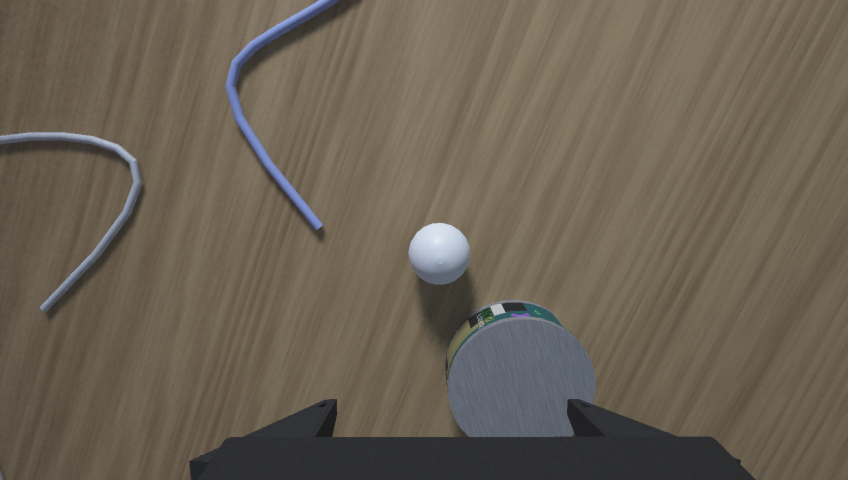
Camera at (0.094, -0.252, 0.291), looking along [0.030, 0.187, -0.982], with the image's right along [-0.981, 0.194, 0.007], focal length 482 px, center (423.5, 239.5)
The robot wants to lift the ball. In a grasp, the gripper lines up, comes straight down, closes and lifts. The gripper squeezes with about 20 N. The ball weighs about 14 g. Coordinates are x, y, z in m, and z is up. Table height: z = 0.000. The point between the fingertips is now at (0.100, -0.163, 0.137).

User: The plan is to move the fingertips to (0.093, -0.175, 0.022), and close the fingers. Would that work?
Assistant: No

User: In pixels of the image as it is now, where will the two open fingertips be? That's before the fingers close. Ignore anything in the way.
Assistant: (379, 280) and (517, 280)
